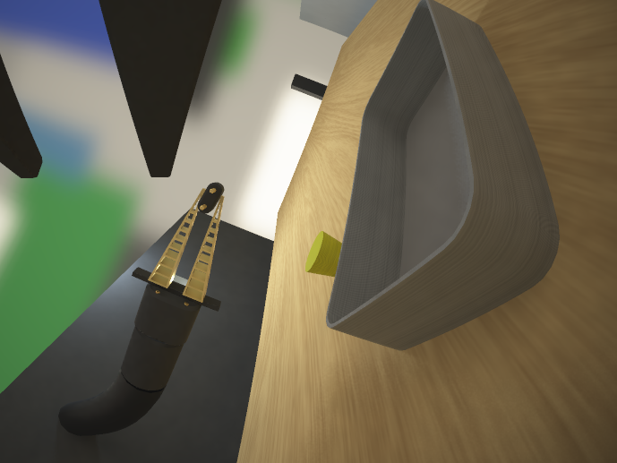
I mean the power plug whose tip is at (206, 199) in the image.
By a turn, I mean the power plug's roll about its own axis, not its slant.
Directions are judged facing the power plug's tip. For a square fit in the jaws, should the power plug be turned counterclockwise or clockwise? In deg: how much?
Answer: 9° counterclockwise

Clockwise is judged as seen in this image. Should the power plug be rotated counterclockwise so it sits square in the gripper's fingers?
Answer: yes

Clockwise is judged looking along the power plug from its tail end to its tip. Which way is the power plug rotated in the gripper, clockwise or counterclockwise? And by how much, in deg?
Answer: 9° counterclockwise
